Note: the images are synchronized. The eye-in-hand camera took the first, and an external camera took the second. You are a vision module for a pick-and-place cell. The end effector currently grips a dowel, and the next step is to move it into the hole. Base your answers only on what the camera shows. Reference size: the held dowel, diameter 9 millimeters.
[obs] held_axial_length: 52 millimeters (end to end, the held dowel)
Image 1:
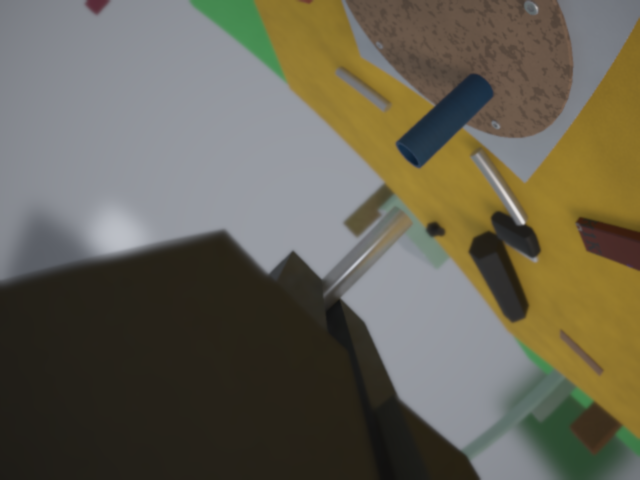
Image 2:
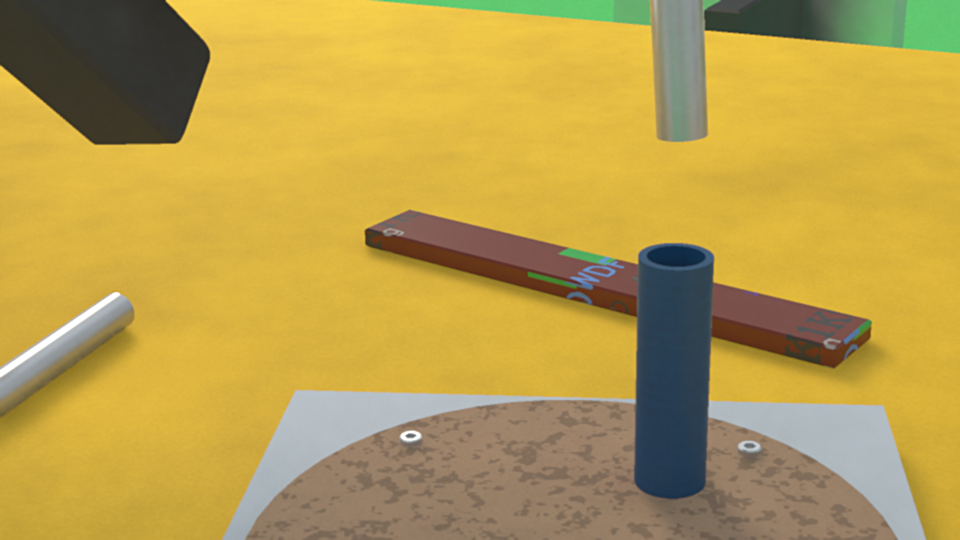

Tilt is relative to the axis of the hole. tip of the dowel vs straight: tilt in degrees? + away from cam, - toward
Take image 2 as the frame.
-3°

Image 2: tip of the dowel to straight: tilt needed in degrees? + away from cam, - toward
+3°

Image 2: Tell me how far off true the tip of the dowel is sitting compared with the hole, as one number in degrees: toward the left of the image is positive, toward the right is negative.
-4°

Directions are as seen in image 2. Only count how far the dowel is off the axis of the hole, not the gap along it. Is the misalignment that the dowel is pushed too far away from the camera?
Yes

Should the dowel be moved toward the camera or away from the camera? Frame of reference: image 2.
toward the camera

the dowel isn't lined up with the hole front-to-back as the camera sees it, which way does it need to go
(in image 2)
forward, toward the camera
